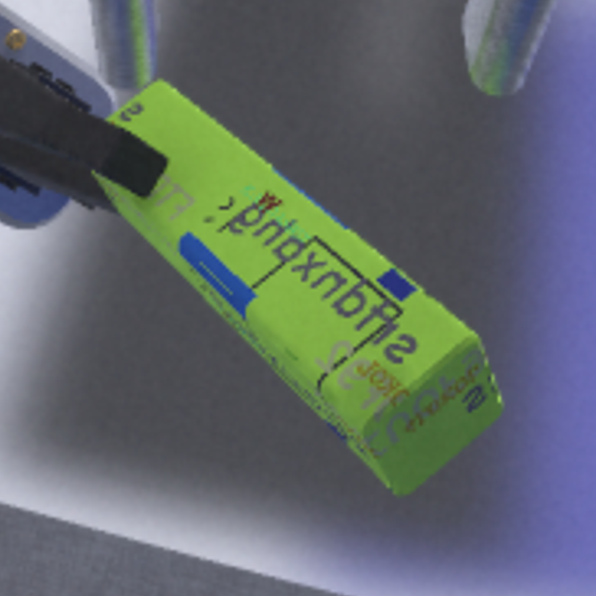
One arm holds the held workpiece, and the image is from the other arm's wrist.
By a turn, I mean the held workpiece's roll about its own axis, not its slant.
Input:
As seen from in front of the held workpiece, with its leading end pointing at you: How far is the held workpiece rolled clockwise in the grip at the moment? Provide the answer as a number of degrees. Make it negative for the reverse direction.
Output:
19
